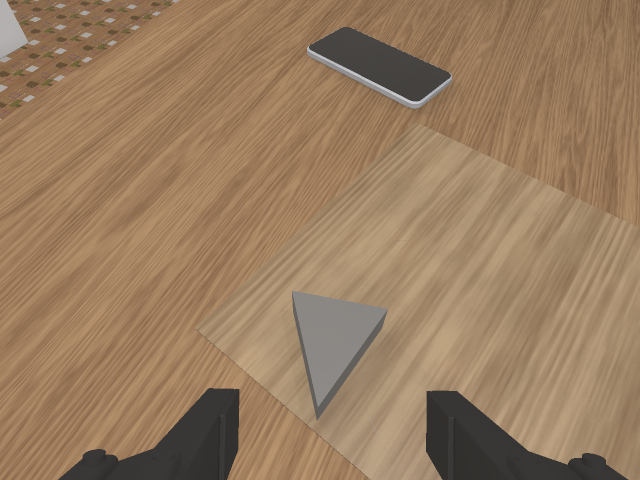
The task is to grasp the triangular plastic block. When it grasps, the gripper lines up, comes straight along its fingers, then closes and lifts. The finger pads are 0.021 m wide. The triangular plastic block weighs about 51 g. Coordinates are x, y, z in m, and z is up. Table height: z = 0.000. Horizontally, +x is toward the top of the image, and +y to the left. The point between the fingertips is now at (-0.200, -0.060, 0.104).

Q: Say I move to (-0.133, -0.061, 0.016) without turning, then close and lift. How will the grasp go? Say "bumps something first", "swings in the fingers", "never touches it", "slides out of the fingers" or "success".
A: success
